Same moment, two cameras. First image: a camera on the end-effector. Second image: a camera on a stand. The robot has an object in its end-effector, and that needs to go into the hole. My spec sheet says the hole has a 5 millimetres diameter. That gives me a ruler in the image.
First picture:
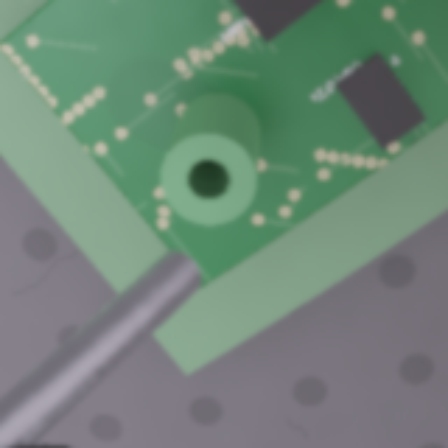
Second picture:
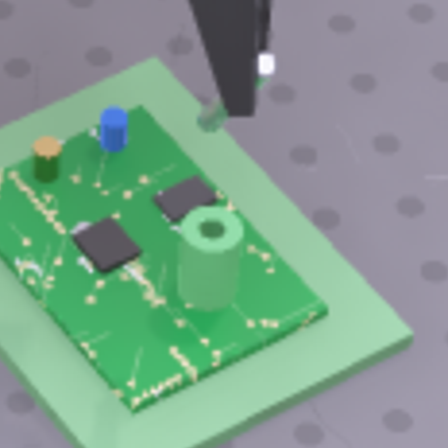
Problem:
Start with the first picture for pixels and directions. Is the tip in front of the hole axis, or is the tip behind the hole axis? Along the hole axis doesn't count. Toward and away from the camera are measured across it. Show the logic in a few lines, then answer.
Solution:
The first picture: tip at [184, 268], hole at [208, 180]
The second picture: tip at [208, 121], hole at [212, 228]
Let g be the gap along the axis, d the offset away from the first picture's camera, and s the offset to the right in the first picture
s ≈ -0.3 mm
In the first picture it looks 8.1 mm out along the axis: 0.37 g + 0.93 d = 8.1
In the second picture it looks 18.8 mm out along the axis: 0.67 g - 0.14 d + 0.73 s = 18.8
Solving: g = 27.9 mm, d = -2.4 mm
So: In front

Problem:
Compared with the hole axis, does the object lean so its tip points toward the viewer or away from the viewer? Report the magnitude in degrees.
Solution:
Toward, 19 deg

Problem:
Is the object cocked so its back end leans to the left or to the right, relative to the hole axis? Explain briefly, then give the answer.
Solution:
Tip at [184, 268]
20 mm back along its center line: [38, 402]
If it were straight, that would be at [153, 389]
The difference has a component of 111.9 px to the left
At about 13.2 px/mm, that's 111.9 / 13.2 = 8.5 mm
Its back end leans asin(8.5 / 20) = 25° that way, so its tip points to the right
So: Left
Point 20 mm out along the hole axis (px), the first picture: [191, 253]
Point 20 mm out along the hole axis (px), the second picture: [219, 154]
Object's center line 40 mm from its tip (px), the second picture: [263, 66]
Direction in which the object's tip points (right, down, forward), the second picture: [-0.13, 0.23, 0.96]
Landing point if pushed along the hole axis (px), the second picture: [199, 226]
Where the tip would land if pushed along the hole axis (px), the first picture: [210, 161]
